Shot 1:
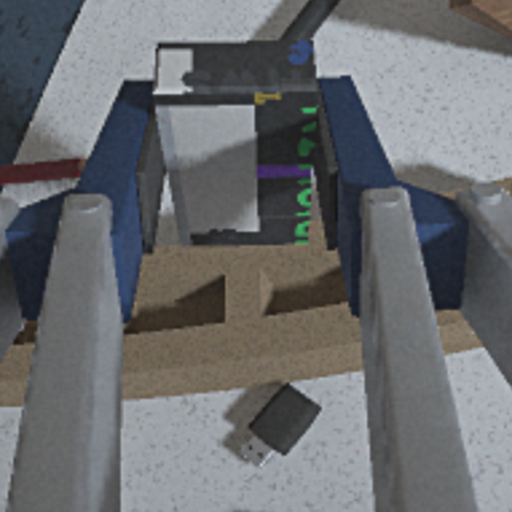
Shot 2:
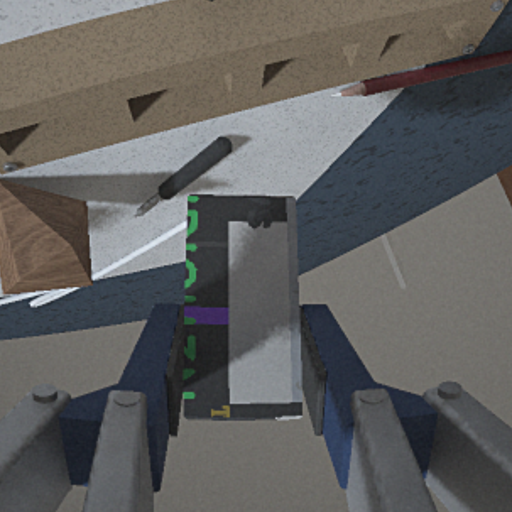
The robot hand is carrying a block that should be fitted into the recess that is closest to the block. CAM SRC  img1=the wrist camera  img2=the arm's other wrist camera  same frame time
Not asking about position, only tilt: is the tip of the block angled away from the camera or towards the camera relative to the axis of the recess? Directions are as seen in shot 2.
Away
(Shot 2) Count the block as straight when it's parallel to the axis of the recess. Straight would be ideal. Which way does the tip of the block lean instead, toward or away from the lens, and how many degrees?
Away from the lens, 3°
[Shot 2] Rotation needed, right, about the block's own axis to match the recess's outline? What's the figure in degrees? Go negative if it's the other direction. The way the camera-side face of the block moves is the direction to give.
0
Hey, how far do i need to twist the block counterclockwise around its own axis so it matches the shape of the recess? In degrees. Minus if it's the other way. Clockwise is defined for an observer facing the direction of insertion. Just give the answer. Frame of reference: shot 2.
0
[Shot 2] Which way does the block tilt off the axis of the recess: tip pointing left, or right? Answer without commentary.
Right
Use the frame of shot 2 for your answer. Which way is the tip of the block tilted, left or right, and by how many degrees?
Right, 18 degrees
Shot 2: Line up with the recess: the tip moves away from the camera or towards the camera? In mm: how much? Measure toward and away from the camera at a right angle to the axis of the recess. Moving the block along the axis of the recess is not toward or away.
Towards, 1.2 mm
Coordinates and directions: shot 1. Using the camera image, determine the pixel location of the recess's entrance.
(317, 282)
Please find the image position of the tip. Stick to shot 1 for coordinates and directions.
(243, 224)
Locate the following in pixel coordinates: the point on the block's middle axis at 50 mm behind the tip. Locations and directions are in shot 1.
(236, 95)
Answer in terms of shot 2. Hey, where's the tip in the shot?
(241, 201)
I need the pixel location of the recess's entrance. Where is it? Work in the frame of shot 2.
(181, 98)
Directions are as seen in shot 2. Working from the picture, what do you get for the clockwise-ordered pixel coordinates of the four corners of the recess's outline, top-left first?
(126, 99), (232, 72), (231, 97), (133, 122)
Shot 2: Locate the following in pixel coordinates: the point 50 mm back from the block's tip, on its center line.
(242, 383)
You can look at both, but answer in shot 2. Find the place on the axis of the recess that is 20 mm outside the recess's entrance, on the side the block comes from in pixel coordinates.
(198, 157)
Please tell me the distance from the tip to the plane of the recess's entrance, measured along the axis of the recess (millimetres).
36.0 mm
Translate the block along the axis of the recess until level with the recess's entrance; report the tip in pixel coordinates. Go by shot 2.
(206, 92)
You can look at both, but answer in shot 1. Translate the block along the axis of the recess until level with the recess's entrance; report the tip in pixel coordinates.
(289, 285)
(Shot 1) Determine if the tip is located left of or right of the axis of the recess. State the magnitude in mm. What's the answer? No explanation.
Left, 7.8 mm
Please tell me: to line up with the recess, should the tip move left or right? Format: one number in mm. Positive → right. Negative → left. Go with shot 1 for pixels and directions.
7.8
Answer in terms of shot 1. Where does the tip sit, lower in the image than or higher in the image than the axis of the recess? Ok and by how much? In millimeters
Lower, 0.4 mm
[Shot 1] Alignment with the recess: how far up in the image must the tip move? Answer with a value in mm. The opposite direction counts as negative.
0.4
